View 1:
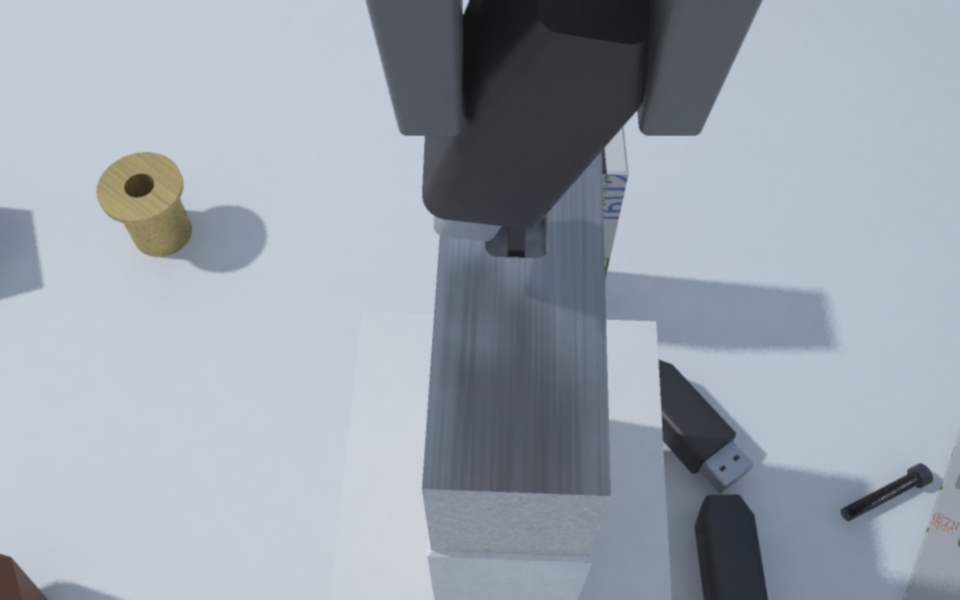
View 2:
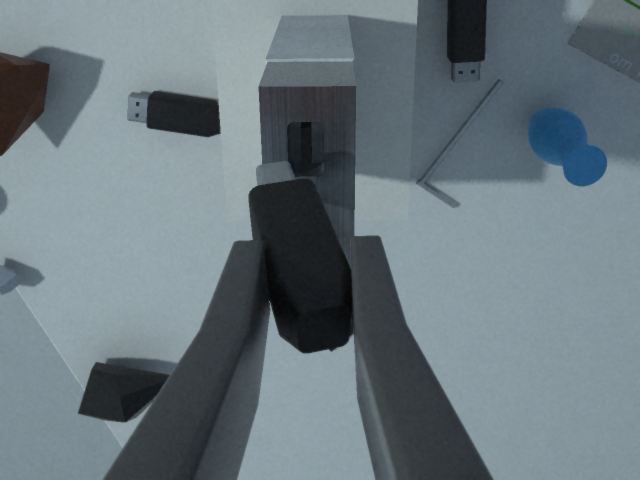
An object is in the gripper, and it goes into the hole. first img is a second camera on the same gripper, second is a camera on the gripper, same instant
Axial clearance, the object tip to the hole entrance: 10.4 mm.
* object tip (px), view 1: [465, 191]
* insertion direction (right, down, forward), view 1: [0.00, 0.49, 0.87]
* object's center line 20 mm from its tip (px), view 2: [295, 247]
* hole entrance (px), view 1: [517, 215]

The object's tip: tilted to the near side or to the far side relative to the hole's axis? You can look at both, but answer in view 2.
near side

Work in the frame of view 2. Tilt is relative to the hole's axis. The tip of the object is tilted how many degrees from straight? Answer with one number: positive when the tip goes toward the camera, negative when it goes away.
+11°
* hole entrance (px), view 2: [305, 149]
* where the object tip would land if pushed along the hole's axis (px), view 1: [466, 242]

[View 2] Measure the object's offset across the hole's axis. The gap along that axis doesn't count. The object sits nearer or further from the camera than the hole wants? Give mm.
Further, 5 mm.

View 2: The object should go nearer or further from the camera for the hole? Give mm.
Nearer, 5 mm.

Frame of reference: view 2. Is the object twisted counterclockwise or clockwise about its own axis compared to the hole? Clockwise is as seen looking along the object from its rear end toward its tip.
counterclockwise
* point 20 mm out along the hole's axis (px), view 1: [524, 107]
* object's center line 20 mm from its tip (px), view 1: [513, 111]
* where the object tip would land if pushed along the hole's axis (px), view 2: [277, 168]

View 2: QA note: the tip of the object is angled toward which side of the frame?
Left

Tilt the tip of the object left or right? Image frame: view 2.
Right
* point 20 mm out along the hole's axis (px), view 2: [302, 184]
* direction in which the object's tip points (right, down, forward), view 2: [-0.25, -0.60, 0.76]
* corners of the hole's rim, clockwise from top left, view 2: [286, 121], [323, 121], [324, 176], [288, 176]
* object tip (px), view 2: [274, 186]

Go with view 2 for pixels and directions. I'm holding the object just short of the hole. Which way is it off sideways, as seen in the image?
Left.

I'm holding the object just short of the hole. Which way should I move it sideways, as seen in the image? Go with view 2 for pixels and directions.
Right.

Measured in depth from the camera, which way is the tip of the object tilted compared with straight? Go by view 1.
Away from the camera

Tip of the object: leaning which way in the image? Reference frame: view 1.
Left
